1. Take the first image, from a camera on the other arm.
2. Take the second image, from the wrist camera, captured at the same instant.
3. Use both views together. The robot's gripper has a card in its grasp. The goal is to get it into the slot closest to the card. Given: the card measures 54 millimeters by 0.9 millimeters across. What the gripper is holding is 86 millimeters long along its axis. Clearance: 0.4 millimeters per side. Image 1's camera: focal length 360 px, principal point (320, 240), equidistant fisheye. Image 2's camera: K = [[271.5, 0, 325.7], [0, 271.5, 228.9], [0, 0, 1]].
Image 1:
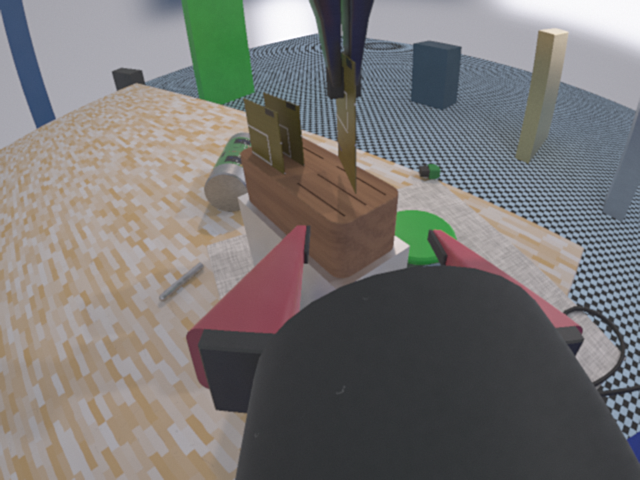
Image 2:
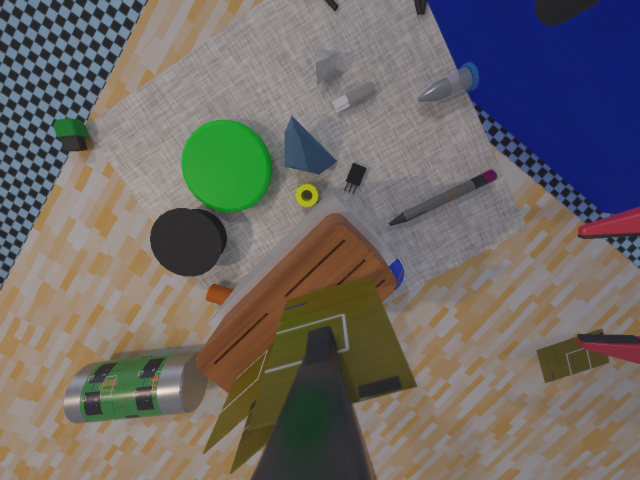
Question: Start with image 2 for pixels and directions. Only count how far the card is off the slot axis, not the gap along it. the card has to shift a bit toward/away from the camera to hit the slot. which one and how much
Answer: away, 5 mm
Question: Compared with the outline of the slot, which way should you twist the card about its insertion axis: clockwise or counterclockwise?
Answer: Twist it counterclockwise.
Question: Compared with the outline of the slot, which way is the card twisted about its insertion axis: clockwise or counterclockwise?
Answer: It's twisted clockwise.
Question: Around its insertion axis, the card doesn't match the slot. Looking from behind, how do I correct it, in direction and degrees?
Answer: Counter-clockwise by 28°
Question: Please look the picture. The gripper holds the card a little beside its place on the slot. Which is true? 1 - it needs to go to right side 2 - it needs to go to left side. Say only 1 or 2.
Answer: 1
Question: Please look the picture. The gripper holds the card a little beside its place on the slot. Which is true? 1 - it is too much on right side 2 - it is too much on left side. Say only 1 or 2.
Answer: 2
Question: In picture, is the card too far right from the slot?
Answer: No
